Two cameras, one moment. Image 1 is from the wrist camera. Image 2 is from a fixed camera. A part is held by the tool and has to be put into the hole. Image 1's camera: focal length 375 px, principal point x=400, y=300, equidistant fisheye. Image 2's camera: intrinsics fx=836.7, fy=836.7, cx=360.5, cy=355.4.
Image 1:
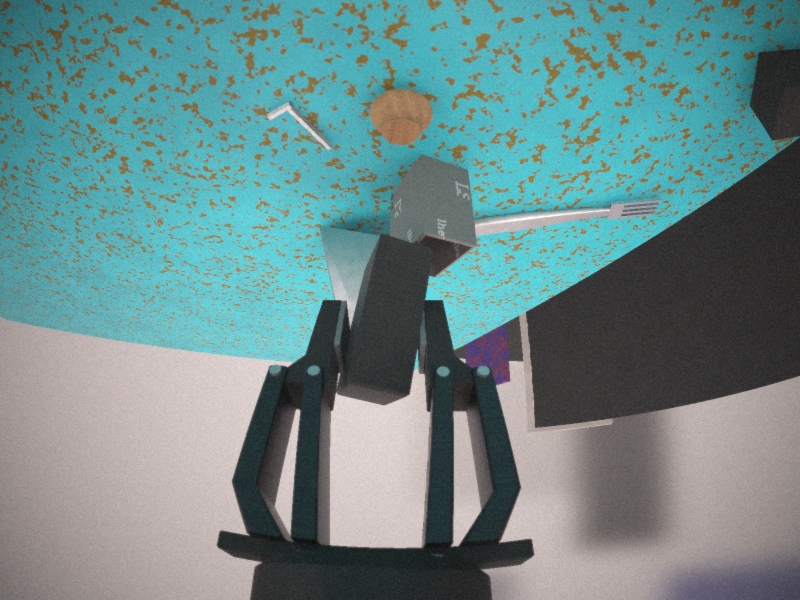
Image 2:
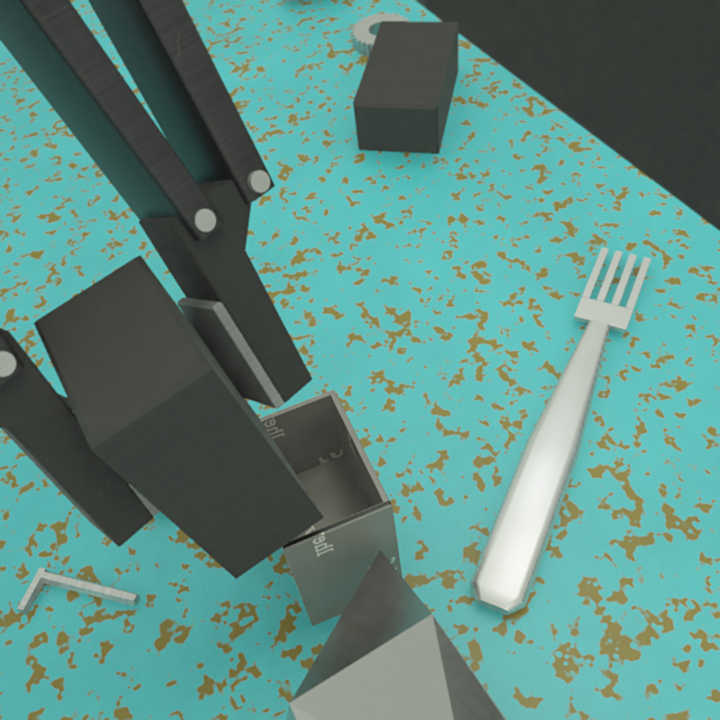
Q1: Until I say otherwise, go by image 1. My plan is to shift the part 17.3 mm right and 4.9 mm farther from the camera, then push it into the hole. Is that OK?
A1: Not yet. Tilt the part's back end 10° right and 4° farther from the camera, pivoting on its tip. Turn it 8° clockwise, as seen from its back end. Then make that move, and slide it straight in.

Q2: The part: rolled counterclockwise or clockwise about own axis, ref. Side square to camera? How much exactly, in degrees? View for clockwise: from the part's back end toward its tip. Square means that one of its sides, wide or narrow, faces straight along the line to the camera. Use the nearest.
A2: 10° clockwise

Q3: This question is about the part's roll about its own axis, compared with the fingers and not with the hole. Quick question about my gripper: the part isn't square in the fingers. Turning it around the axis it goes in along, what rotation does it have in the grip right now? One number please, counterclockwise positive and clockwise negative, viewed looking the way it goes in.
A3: -16°

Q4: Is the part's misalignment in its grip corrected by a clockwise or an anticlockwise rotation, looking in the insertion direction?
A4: Anticlockwise
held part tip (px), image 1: x=396, y=258
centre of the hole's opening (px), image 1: x=430, y=257
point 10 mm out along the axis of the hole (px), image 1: x=431, y=275
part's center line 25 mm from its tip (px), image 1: x=387, y=303
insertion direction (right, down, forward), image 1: [0.00, -0.93, 0.36]
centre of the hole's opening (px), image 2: x=310, y=463
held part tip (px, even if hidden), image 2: x=249, y=494
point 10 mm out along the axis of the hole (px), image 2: x=304, y=442
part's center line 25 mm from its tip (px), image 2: x=209, y=449
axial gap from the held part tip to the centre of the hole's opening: 2.5 mm
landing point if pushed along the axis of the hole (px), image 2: x=251, y=499
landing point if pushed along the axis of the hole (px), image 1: x=396, y=253

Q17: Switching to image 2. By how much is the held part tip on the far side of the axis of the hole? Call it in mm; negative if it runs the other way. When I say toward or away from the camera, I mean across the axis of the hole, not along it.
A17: -4.3

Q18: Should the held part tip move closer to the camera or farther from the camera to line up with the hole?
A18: farther

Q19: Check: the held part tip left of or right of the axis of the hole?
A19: left

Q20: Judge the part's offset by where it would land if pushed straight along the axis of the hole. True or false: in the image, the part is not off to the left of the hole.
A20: False
